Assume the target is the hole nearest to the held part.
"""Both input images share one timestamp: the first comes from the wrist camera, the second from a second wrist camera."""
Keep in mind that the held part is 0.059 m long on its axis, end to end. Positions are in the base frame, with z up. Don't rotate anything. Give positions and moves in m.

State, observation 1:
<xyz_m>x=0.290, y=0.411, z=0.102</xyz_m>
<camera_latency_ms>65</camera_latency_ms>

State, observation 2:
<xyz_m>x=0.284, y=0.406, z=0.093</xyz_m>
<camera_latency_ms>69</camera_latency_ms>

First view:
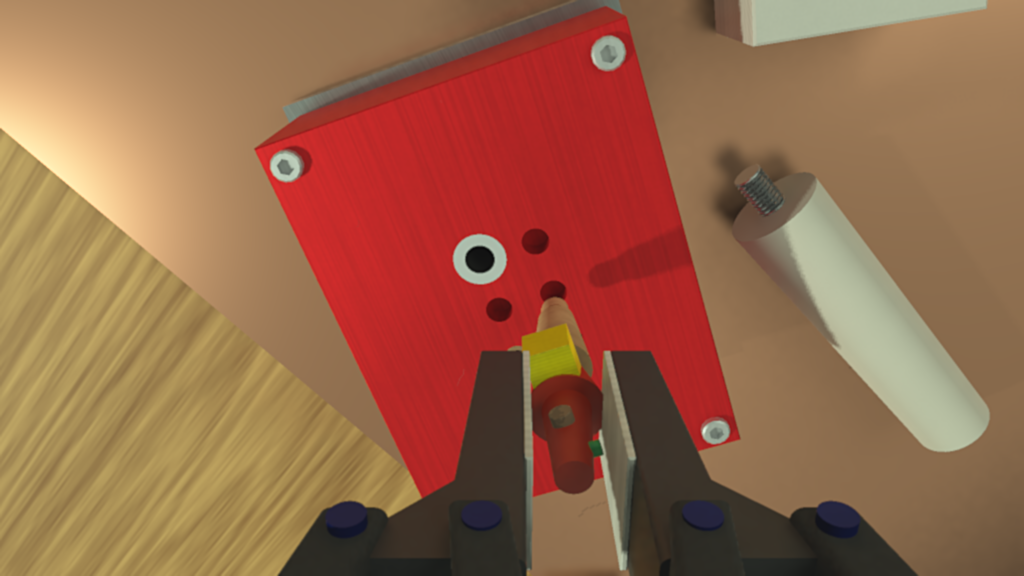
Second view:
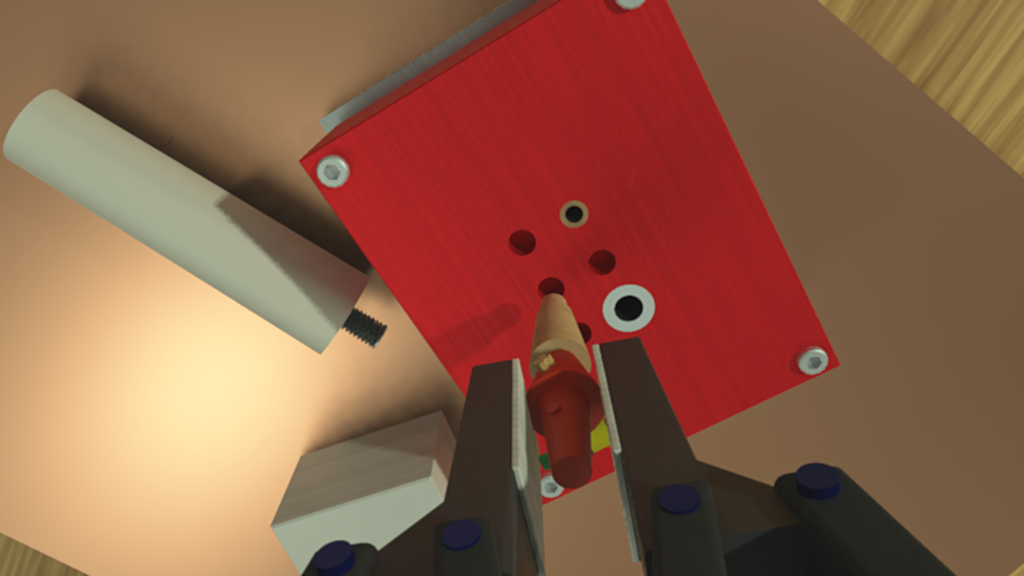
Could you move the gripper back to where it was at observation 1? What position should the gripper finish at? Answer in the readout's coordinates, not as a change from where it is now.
x=0.290, y=0.411, z=0.102
